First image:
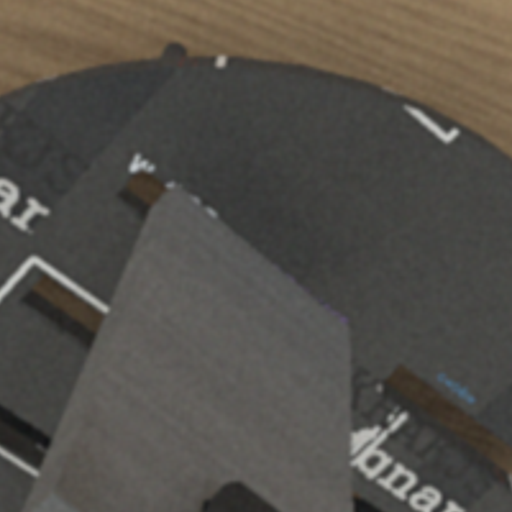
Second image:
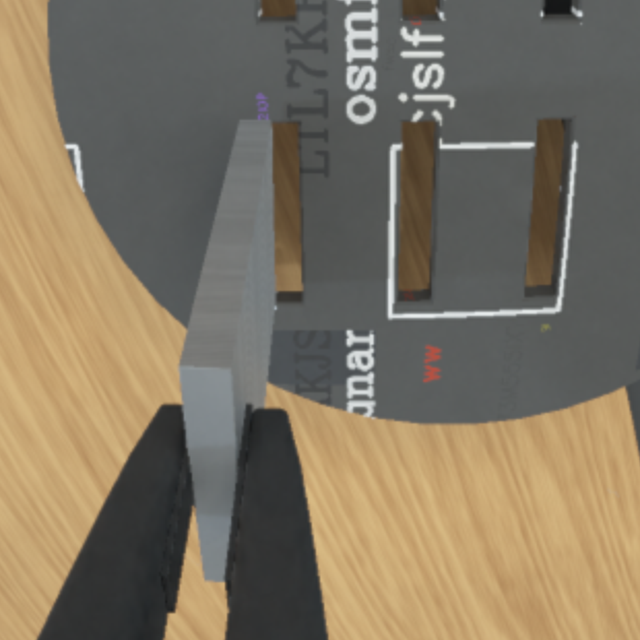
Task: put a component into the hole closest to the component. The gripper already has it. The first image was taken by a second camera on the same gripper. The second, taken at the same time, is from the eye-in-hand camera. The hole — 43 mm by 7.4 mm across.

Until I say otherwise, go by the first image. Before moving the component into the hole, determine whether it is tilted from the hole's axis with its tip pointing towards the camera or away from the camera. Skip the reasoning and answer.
away
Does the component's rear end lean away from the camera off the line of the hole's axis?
no
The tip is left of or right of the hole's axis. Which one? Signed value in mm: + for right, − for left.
6.1
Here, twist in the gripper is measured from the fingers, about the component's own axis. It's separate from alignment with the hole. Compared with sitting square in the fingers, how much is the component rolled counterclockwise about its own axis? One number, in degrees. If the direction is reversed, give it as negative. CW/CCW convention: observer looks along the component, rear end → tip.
0.0
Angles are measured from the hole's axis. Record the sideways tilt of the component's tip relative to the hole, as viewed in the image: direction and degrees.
Right, 3.0°
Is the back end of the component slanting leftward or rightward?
It slants leftward.
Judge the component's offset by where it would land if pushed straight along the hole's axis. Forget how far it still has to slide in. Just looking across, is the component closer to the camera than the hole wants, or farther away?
closer
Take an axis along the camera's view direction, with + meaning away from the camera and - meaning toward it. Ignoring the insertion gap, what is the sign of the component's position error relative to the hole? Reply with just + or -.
-
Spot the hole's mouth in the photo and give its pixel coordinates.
(220, 252)
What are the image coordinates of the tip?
(252, 268)
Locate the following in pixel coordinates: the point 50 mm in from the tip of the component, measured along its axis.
(220, 451)
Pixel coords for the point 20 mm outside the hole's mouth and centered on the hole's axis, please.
(212, 312)
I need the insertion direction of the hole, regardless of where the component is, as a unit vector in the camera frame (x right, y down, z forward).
[-0.05, -0.34, 0.94]
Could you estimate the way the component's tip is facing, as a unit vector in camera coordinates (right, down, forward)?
[0.00, -0.30, 0.95]
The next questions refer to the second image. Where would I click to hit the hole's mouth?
(282, 217)
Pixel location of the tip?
(258, 213)
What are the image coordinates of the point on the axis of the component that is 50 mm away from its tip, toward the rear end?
(234, 362)
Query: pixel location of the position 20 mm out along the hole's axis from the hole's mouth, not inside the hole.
(277, 261)
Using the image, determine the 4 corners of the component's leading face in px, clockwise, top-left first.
(239, 119), (271, 119), (275, 297), (246, 297)
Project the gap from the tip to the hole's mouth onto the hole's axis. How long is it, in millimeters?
7.0 mm
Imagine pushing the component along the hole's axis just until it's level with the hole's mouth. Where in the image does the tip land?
(261, 199)
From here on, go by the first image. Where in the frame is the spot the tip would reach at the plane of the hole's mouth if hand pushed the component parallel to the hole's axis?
(253, 249)
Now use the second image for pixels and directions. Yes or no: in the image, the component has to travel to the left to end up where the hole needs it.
No
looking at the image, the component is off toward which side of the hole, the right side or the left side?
the left side
